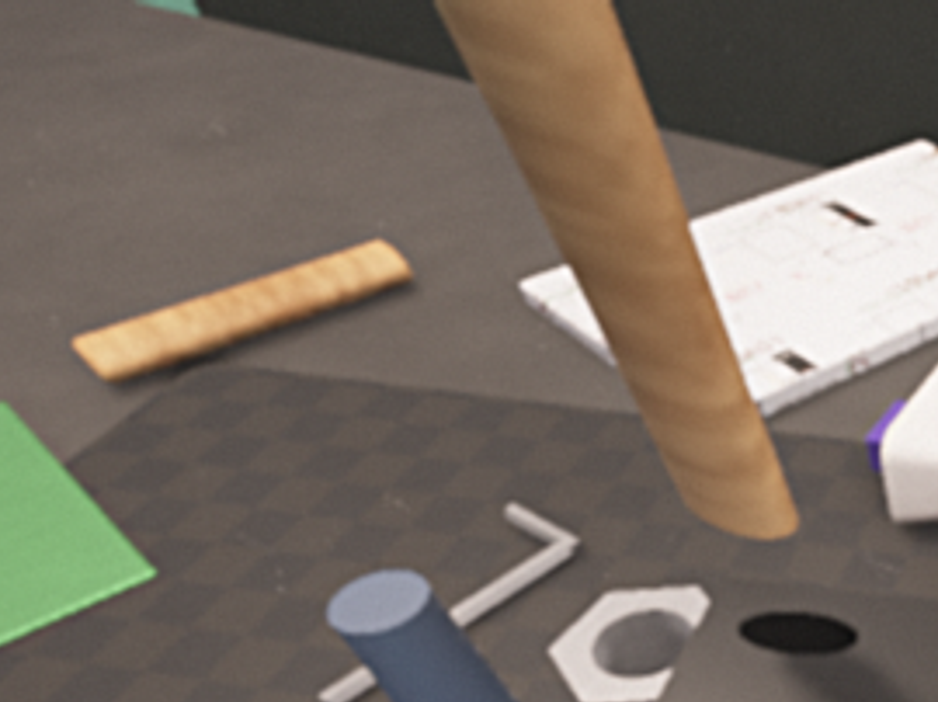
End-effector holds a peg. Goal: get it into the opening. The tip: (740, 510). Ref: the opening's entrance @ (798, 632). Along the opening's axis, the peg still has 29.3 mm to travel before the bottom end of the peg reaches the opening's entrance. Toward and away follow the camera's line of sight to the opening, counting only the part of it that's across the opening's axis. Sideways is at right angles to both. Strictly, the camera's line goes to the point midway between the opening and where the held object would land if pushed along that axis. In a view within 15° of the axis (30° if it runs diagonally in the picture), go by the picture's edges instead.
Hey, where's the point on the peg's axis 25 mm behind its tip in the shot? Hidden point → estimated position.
(688, 388)
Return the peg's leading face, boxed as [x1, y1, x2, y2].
[689, 483, 793, 538]
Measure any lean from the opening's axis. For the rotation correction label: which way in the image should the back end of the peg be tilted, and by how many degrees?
Right, 4°
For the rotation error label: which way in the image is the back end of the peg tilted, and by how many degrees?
Left, 4°
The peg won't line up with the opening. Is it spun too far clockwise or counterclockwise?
It's spun 21° too far clockwise.
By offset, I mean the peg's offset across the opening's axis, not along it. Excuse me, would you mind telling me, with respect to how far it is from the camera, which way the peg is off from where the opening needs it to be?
Too far from the camera
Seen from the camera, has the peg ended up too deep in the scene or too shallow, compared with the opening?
Too deep
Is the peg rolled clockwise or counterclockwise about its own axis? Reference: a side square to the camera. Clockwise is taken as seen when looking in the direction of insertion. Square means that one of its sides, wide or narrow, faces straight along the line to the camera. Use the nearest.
Counterclockwise
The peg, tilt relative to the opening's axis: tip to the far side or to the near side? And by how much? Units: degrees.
Far side, 6°
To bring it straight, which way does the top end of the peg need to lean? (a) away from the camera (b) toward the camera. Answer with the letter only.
a
